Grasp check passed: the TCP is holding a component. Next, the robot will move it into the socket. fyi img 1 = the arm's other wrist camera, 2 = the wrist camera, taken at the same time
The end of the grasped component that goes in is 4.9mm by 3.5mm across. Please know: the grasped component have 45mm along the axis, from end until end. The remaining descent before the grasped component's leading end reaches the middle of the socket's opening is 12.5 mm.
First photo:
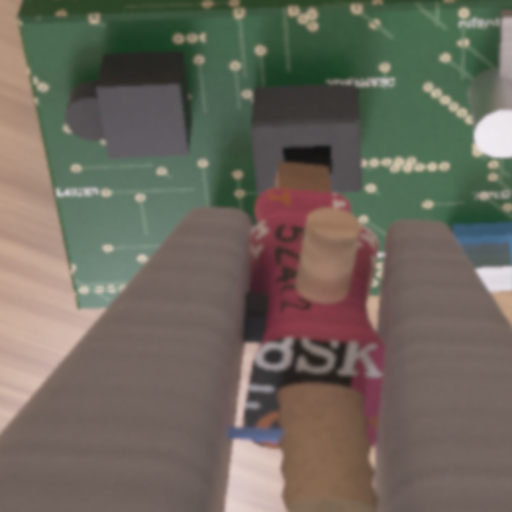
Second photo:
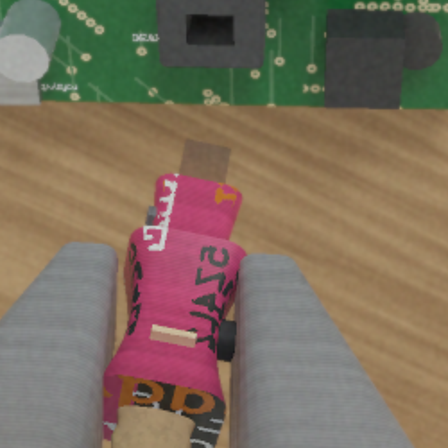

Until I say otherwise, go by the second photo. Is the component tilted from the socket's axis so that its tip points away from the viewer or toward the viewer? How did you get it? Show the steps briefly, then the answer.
If it were straight, the component would be seen about 38° from end-on
It's seen about 46° from end-on
Its tail end leans 46 - 38 = 8° away from the viewer, so its tip points toward the viewer
So: Toward
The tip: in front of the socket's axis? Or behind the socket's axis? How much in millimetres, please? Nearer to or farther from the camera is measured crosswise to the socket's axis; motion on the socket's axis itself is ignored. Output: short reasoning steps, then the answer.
The second photo: tip at [206, 154], socket at [210, 30]
The first photo: tip at [300, 178], socket at [307, 160]
Let g be the gap along the axis, d the offset away from the second photo's camera, and s the offset to the right in the second photo
s ≈ 1.4 mm
In the second photo it looks 13.1 mm out along the axis: 0.53 g + 0.85 d - 0.01 s = 13.1
In the first photo it looks 1.8 mm out along the axis: 0.63 g - 0.77 d - 0.07 s = 1.8
Solving: g = 12.4 mm, d = 7.7 mm
So: 7.7 mm behind
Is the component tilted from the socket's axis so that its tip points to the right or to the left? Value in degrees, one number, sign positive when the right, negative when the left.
+2
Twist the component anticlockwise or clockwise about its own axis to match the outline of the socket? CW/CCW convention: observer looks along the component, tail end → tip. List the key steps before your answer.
Across its tip, its midline runs from [183, 149] to [228, 158]
Matched to the socket, that would run from [183, 152] to [228, 155]
So it's rolled about 12° clockwise
So: Anticlockwise
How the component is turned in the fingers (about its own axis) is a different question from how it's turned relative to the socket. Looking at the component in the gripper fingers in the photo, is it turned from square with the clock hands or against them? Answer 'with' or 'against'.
with
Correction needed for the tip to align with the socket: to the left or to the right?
Left
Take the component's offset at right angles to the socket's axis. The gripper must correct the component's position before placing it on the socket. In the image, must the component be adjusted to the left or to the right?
To the left
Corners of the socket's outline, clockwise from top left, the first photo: [282, 146], [331, 144], [332, 173], [284, 175]
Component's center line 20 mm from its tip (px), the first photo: [311, 300]
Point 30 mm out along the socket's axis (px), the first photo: [307, 365]
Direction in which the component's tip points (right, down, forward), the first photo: [-0.12, -0.47, 0.87]
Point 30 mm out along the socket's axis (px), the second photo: [185, 203]
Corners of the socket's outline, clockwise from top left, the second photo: [185, 14], [233, 15], [234, 45], [186, 45]
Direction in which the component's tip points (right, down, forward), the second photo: [0.10, -0.70, 0.70]
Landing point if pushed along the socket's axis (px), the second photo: [214, 87]
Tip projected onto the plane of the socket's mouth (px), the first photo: [301, 103]
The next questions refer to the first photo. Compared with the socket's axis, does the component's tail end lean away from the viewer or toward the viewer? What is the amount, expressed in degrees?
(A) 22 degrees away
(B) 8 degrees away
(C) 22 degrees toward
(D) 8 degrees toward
D
